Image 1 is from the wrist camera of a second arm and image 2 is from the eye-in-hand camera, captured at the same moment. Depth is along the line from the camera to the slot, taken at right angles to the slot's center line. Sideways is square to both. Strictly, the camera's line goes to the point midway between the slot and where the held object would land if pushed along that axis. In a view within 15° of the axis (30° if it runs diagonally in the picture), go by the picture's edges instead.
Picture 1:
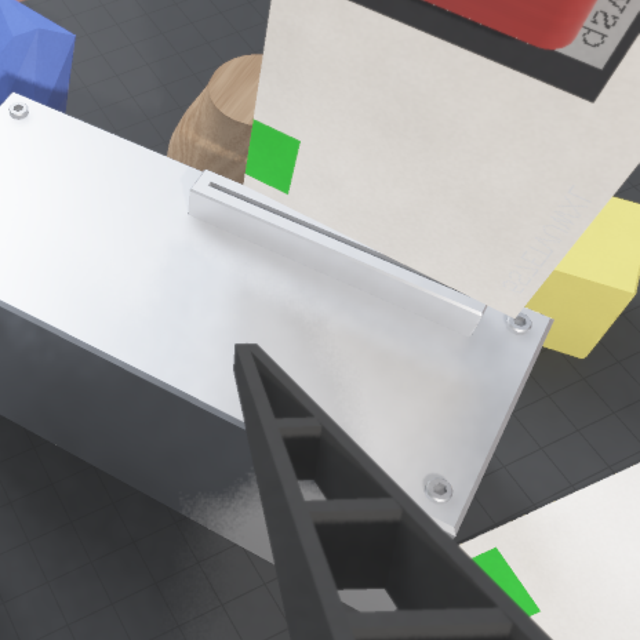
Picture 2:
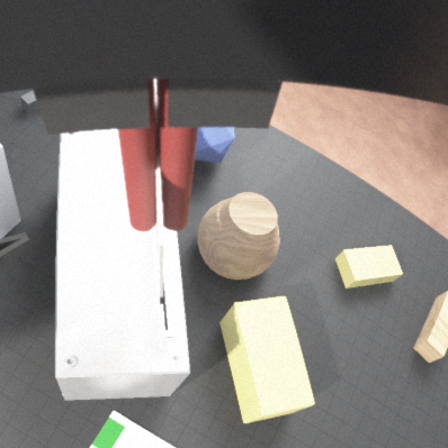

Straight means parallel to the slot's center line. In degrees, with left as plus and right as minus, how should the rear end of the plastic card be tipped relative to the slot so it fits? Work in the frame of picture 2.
-6°
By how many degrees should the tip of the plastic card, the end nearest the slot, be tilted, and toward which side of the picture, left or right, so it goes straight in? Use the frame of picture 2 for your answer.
6° to the left
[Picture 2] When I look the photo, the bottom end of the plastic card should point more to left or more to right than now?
left
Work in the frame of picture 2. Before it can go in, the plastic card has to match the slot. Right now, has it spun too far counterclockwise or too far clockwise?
clockwise
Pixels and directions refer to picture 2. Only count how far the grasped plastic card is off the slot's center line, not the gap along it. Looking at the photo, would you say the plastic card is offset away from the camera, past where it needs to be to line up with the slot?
No
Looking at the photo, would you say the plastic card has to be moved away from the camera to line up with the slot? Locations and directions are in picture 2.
Yes
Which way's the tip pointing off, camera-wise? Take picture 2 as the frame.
Away from the camera.
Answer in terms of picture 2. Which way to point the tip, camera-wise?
Toward the camera.
